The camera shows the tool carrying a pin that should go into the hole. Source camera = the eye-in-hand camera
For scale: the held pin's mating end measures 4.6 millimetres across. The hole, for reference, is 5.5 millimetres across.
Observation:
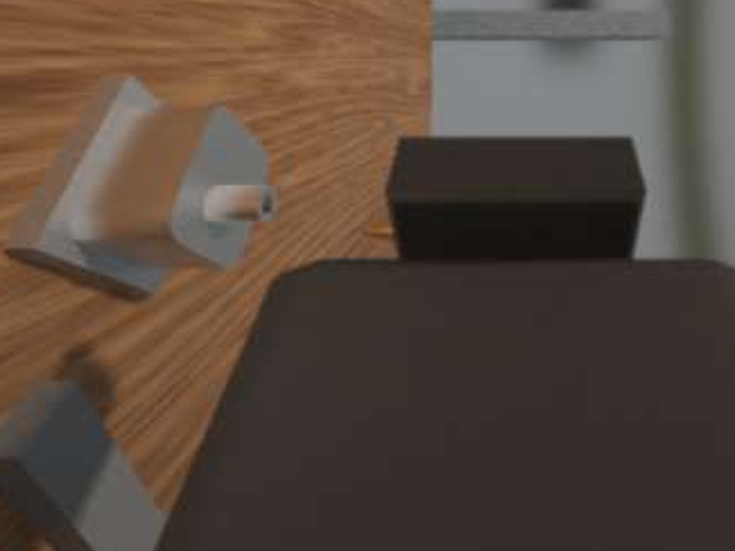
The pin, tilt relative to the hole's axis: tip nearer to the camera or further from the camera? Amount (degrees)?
Hard to tell from this view: somewhere between 13 degrees nearer and 18 degrees further. I'd look again from closer, or from another side.

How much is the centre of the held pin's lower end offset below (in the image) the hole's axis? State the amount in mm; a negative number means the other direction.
6

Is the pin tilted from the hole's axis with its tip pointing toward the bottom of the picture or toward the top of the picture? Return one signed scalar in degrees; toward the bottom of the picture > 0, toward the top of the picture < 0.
3

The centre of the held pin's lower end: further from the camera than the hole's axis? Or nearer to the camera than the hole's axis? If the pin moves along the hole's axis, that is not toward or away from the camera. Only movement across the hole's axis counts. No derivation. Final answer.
Nearer

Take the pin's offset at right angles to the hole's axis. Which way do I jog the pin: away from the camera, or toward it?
away

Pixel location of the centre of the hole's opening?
(267, 204)

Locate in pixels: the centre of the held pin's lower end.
(361, 232)

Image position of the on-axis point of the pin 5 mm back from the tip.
(384, 231)

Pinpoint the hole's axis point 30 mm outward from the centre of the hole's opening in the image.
(382, 204)

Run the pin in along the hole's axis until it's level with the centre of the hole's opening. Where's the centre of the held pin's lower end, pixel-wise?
(211, 232)

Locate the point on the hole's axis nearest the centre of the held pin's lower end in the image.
(390, 204)
